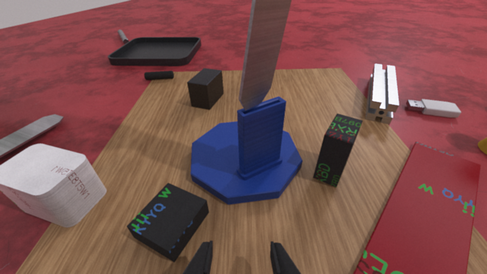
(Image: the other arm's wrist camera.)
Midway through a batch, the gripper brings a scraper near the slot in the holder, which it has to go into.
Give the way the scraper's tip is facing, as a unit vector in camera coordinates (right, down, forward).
[-0.12, 0.76, 0.64]
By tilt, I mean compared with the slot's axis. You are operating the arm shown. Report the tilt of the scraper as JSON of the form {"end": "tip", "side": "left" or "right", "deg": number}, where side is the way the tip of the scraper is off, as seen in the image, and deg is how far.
{"end": "tip", "side": "left", "deg": 9}
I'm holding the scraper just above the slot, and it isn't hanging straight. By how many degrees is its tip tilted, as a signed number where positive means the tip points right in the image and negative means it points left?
-9°
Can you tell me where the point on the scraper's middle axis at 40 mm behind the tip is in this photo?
(268, 26)
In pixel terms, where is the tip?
(253, 106)
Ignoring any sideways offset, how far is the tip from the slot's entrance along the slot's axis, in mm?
2 mm
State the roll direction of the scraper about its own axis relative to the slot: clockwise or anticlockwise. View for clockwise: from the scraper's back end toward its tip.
Anticlockwise
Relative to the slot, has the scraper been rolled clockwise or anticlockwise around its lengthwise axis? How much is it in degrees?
Anticlockwise, 15°
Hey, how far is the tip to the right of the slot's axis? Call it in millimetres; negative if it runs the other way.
-5
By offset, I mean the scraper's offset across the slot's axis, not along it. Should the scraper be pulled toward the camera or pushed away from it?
pushed
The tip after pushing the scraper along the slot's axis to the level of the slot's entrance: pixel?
(253, 109)
